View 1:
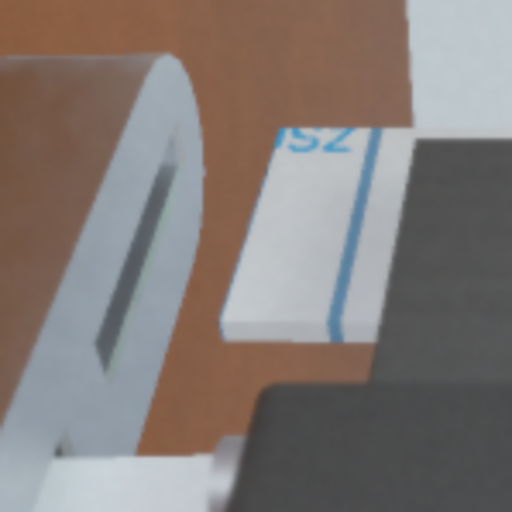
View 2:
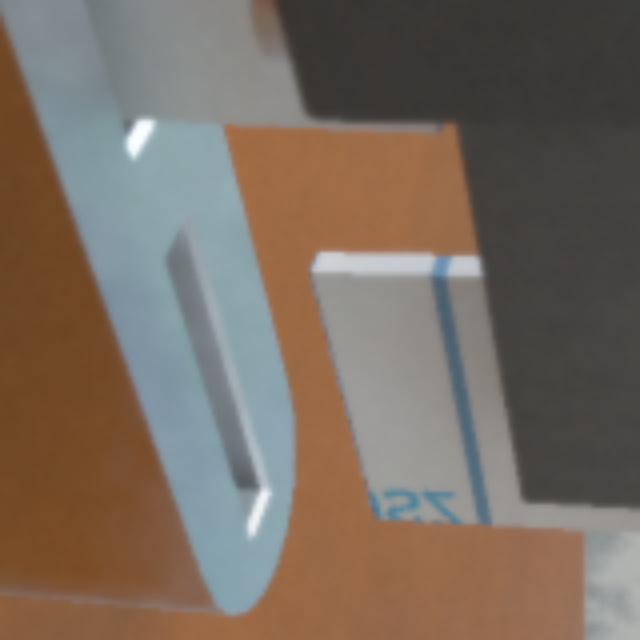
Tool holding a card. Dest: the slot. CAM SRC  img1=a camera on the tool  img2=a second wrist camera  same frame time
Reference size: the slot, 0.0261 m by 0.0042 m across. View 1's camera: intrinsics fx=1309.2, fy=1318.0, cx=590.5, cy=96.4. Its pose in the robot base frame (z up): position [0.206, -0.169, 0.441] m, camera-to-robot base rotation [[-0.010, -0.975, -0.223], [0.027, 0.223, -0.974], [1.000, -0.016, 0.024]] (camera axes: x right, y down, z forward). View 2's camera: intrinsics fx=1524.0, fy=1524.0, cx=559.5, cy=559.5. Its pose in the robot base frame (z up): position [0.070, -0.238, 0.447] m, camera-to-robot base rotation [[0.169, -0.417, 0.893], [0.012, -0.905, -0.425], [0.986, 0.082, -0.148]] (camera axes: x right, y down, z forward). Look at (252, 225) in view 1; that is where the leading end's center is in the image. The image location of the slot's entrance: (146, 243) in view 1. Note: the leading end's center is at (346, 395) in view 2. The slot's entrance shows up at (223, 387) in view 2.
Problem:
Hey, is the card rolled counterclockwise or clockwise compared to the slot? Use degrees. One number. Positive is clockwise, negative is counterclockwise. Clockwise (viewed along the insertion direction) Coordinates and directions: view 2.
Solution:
0
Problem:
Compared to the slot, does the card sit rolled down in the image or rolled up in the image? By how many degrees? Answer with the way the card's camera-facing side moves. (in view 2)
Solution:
0°
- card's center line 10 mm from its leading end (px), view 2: (480, 400)
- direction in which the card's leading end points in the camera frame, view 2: [-0.98, -0.06, 0.17]
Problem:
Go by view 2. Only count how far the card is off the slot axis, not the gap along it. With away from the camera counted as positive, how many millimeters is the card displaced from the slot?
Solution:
1 mm
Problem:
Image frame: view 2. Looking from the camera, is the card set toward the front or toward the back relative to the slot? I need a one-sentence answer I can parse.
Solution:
It is set toward the back.
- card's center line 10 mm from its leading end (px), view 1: (371, 226)
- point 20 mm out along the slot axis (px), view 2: (492, 405)
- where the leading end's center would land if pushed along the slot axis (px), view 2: (230, 387)
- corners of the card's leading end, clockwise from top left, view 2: (315, 252), (379, 499), (373, 518), (307, 271)
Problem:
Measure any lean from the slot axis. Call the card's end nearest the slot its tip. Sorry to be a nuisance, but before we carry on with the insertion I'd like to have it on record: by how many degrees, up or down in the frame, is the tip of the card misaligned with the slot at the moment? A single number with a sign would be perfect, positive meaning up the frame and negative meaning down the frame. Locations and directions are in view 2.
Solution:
-2°
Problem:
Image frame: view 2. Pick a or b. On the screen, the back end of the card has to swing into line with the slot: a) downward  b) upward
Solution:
a
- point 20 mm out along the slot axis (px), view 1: (385, 239)
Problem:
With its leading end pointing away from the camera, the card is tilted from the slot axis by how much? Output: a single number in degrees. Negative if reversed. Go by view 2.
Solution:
1
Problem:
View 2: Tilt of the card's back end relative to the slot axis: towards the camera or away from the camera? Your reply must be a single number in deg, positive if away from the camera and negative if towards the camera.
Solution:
-1
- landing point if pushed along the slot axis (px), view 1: (146, 227)
